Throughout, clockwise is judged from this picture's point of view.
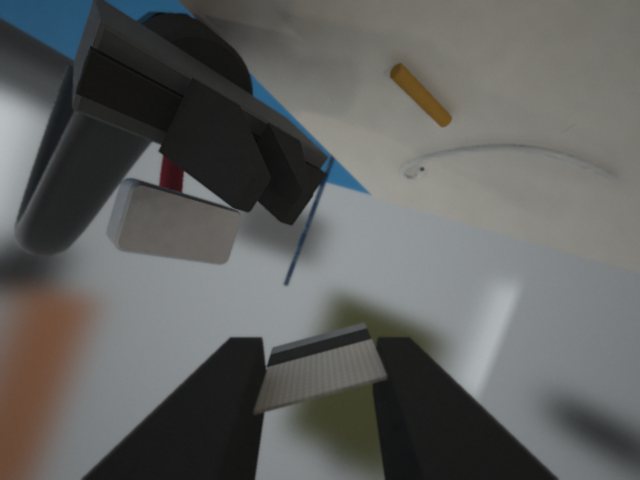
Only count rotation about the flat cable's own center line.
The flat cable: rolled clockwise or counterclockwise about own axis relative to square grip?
counterclockwise
